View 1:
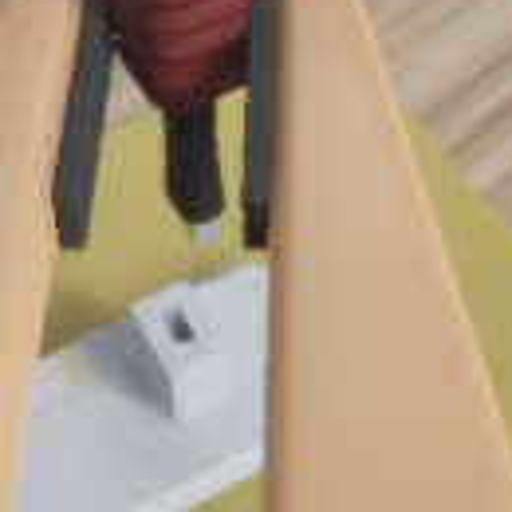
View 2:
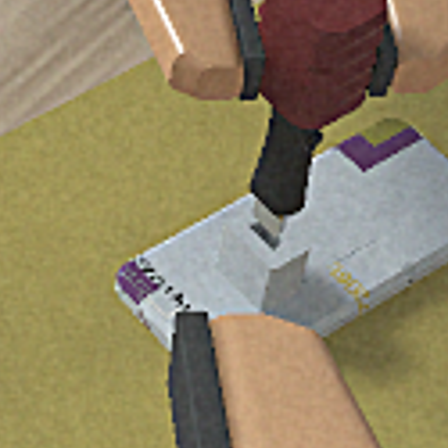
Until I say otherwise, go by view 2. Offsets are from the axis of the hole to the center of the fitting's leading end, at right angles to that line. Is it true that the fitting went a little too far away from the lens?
No
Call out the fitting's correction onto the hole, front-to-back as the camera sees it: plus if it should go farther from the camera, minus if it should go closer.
+5.0 mm
